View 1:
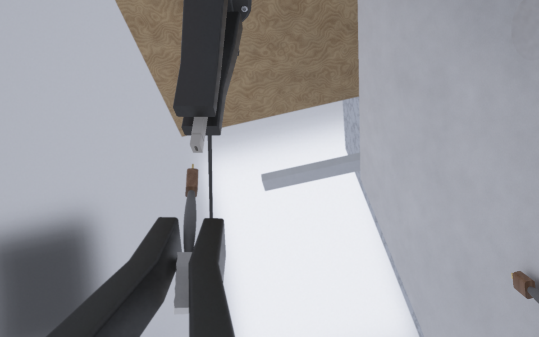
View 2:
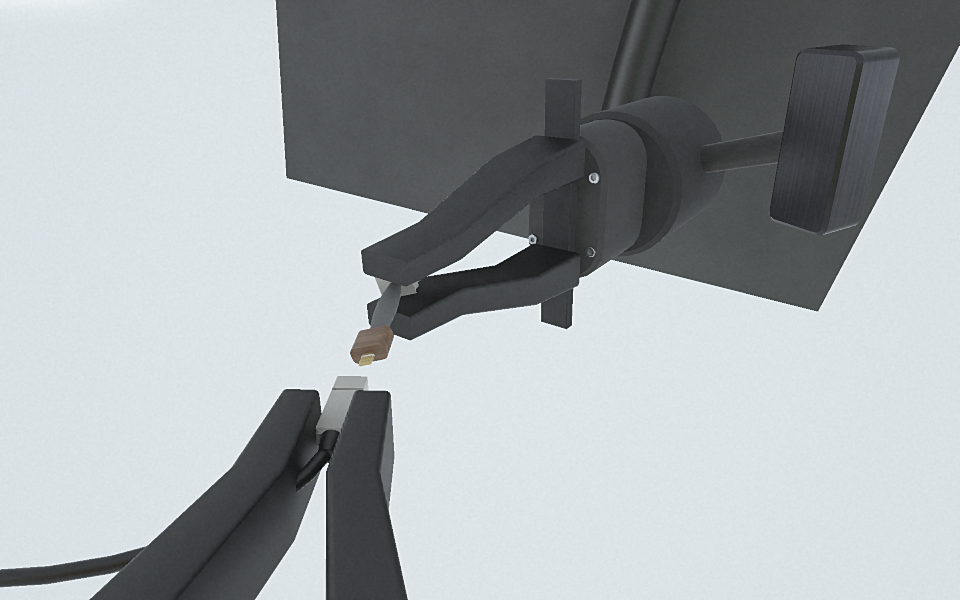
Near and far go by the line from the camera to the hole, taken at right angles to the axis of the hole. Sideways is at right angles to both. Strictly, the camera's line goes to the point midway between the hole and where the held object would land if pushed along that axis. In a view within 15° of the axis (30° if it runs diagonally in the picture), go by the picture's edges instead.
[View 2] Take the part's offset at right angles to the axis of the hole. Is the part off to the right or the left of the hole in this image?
The right
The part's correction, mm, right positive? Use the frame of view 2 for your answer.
-1.2 mm
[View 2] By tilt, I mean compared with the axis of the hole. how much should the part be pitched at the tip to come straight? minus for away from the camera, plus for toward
+6.9°
